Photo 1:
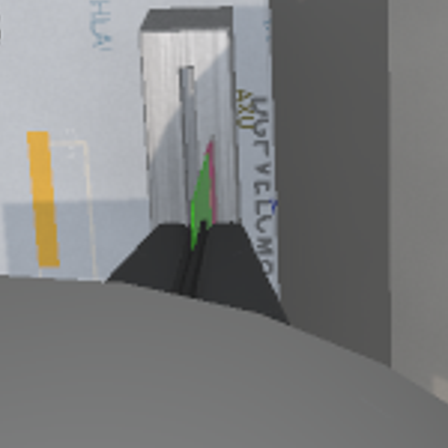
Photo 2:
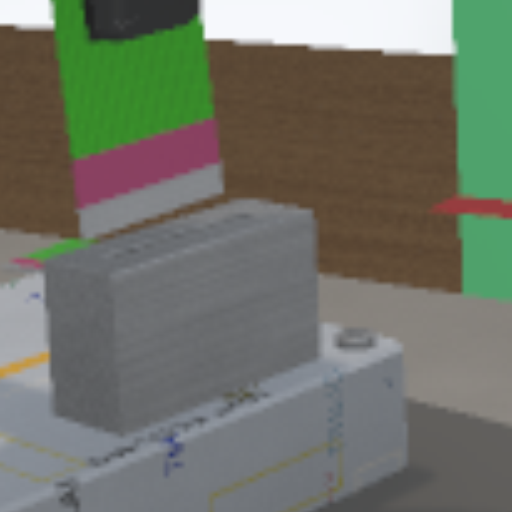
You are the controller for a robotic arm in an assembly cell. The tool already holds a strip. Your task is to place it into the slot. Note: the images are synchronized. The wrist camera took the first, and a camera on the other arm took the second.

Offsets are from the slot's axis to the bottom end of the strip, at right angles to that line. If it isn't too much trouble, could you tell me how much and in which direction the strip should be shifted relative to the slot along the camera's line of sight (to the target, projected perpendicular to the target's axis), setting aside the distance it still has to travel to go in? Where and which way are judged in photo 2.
8.0 mm away from the camera
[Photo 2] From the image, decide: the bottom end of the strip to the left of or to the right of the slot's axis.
left
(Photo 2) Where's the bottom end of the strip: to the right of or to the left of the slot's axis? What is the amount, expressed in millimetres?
3.4 mm left
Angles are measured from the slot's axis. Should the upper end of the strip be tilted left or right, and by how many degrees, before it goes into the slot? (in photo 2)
Right, 4 degrees
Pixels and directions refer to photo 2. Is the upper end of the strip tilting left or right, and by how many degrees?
Left, 4 degrees
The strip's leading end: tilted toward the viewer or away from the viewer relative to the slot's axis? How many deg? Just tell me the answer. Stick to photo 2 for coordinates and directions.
1° toward
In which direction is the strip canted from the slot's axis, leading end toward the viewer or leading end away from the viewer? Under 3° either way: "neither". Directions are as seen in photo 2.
neither
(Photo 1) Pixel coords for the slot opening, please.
[190, 153]
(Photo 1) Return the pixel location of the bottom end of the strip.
[217, 213]
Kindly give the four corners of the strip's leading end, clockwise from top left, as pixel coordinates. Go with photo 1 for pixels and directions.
[211, 136], [215, 136], [222, 287], [218, 287]
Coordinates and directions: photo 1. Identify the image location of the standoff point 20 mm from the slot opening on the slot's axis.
[183, 191]
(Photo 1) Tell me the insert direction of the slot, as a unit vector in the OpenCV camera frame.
[-0.03, -0.29, 0.96]
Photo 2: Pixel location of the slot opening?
[182, 233]
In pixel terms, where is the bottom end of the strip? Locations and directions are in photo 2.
[155, 215]
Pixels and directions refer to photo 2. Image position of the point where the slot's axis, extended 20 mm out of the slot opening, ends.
[173, 82]
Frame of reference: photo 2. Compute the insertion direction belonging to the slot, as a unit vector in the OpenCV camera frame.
[0.05, 0.99, 0.15]
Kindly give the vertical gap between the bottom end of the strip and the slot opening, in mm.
4.7
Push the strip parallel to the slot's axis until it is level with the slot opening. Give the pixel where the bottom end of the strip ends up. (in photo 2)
[157, 251]
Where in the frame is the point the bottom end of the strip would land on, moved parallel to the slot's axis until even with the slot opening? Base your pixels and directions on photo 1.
[218, 204]
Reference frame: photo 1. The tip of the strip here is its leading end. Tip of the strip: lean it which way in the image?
Left
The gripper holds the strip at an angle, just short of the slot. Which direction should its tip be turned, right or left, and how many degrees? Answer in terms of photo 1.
Left, 3 degrees
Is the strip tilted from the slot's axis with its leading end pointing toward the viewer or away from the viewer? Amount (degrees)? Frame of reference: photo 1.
3° toward
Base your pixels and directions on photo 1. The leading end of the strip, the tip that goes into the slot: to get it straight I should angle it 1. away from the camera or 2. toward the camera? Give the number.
1
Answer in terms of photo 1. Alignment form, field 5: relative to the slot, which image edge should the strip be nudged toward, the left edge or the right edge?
Left edge
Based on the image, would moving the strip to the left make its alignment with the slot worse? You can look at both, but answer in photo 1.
No
